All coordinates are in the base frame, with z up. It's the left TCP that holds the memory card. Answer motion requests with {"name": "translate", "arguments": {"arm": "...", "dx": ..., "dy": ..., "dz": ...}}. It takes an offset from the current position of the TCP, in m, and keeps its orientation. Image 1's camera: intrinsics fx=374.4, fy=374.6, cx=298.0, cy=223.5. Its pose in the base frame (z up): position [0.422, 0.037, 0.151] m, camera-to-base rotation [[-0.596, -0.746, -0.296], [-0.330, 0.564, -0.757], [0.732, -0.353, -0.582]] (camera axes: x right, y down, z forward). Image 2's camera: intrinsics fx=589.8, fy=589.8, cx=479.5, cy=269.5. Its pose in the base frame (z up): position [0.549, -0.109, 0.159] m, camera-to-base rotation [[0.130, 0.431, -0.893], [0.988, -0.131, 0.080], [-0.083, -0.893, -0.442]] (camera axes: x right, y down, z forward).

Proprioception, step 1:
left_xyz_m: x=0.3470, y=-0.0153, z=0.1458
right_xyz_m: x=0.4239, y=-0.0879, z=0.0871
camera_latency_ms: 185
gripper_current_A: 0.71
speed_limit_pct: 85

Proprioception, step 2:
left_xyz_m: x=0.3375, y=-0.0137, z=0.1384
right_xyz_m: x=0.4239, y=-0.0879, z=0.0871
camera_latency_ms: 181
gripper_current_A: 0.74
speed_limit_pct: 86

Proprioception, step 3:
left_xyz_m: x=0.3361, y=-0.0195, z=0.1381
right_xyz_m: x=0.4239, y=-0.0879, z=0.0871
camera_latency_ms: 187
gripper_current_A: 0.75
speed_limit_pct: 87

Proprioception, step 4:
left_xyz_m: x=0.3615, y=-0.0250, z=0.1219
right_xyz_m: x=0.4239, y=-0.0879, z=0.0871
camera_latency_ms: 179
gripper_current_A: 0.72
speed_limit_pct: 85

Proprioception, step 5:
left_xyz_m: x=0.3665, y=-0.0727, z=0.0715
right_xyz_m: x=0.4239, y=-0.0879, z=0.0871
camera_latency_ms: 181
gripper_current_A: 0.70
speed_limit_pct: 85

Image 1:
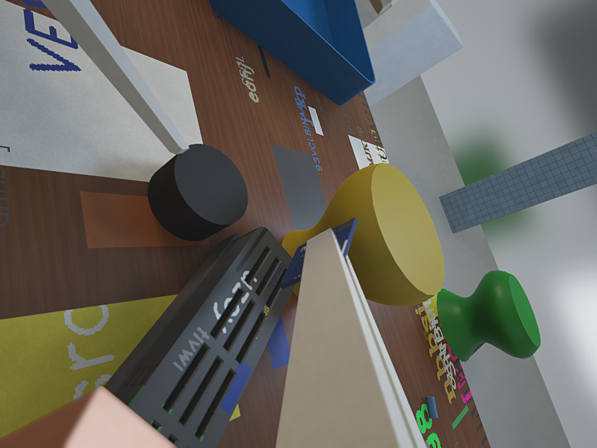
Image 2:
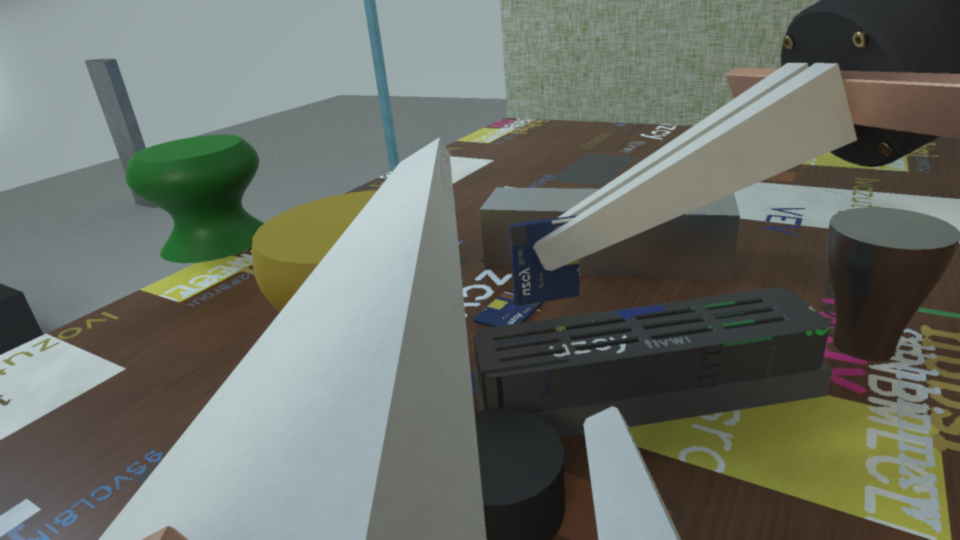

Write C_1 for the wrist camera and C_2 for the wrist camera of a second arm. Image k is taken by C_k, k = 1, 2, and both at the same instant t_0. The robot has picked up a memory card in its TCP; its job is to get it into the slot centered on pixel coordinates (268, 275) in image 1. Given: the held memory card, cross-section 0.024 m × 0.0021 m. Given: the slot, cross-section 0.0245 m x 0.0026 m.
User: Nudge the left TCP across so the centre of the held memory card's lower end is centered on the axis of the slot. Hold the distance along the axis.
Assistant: {"name": "translate", "arguments": {"arm": "left", "dx": -0.0038, "dy": -0.0071, "dz": 0.0000}}
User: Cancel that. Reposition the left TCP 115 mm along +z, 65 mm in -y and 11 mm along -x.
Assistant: {"name": "translate", "arguments": {"arm": "left", "dx": -0.0110, "dy": -0.0650, "dz": 0.1150}}
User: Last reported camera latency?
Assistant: 181 ms
